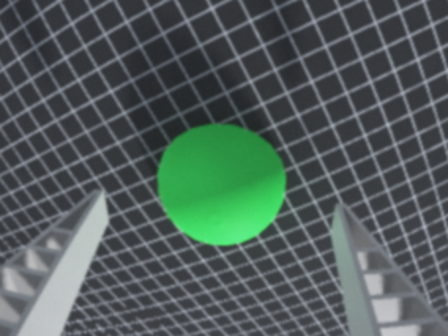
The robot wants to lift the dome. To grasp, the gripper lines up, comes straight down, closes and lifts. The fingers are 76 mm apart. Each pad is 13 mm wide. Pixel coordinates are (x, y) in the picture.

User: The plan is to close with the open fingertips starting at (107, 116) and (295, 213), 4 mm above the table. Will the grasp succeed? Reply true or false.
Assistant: true
